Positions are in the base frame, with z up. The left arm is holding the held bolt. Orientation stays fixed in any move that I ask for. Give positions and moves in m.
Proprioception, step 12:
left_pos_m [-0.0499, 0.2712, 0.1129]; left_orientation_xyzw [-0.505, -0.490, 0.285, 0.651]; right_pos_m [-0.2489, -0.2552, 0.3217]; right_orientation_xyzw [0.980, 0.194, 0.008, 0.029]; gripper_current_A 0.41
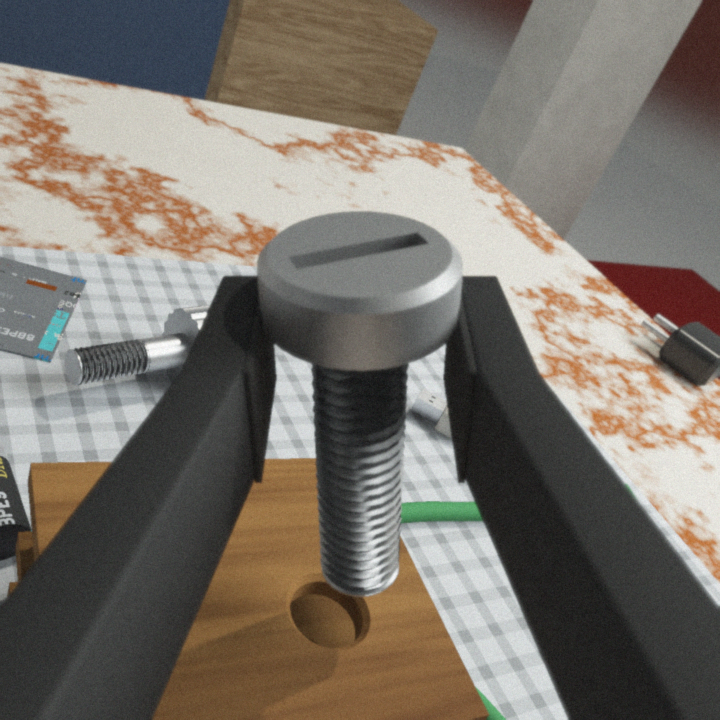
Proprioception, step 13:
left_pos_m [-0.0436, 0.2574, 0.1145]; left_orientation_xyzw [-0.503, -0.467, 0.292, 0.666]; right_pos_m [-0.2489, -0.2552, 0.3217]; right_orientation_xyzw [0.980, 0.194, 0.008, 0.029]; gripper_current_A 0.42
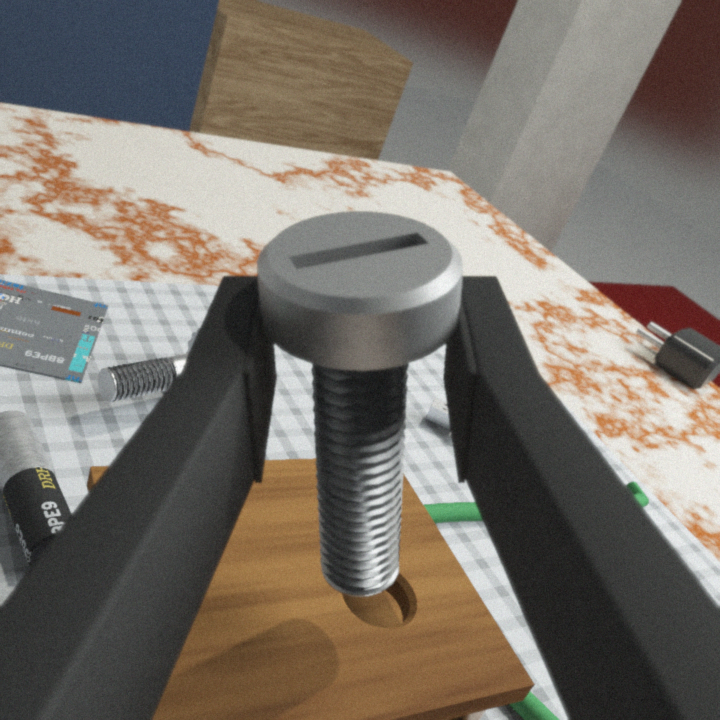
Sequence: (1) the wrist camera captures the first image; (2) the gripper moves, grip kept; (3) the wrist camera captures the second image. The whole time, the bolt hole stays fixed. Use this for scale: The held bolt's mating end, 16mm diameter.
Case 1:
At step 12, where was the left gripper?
[-0.0499, 0.2712, 0.1129]

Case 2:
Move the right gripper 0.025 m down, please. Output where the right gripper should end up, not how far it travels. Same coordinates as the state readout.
[-0.2489, -0.2552, 0.2967]
